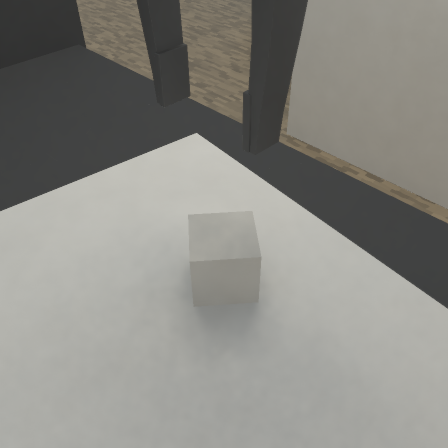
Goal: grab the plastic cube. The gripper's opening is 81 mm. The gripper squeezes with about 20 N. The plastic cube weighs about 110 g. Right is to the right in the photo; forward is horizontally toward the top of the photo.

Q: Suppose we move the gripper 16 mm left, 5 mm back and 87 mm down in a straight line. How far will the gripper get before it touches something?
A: About 64 mm
